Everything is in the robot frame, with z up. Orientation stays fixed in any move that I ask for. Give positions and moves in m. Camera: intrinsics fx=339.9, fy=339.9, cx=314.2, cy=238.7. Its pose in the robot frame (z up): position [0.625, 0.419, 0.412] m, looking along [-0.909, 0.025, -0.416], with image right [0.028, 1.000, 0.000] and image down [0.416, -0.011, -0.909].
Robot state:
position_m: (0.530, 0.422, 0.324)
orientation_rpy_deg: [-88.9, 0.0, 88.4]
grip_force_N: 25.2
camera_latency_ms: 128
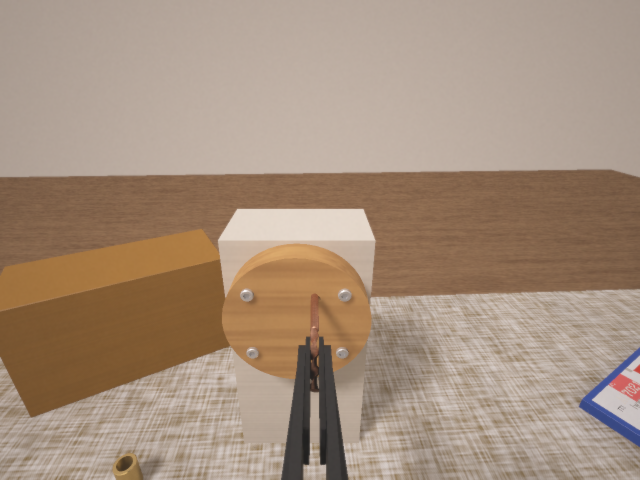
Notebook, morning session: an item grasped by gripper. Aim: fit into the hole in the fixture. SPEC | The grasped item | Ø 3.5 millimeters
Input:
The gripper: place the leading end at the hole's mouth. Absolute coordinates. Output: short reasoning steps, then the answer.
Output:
Now at (0.530, 0.422, 0.324)
Move by (-0.003, 0.001, -0.004)
x: 0.530 - 0.003 = 0.527
y: 0.422 + 0.001 = 0.423
z: 0.324 - 0.004 = 0.320
=> (0.527, 0.423, 0.320)
